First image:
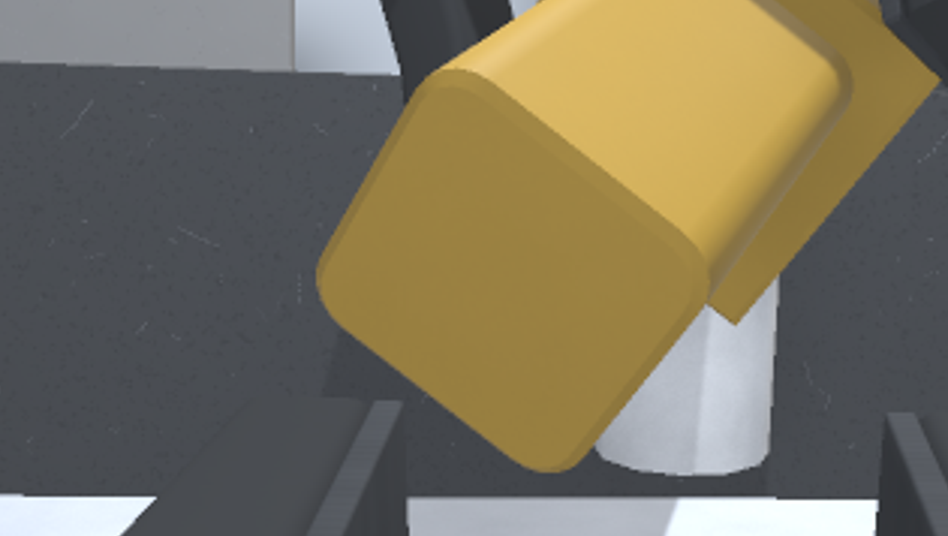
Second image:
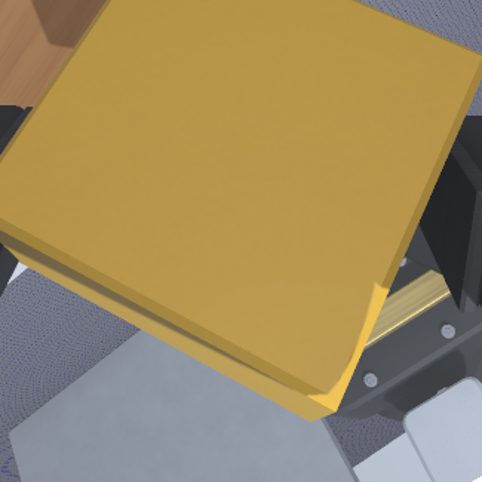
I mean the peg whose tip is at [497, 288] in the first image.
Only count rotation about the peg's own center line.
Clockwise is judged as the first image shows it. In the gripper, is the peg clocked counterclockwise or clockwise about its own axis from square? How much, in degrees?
Counterclockwise, 26 degrees

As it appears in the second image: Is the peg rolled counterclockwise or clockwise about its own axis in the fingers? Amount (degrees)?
Clockwise, 26 degrees

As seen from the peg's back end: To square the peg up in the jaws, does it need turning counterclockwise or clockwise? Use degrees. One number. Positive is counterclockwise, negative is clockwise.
26
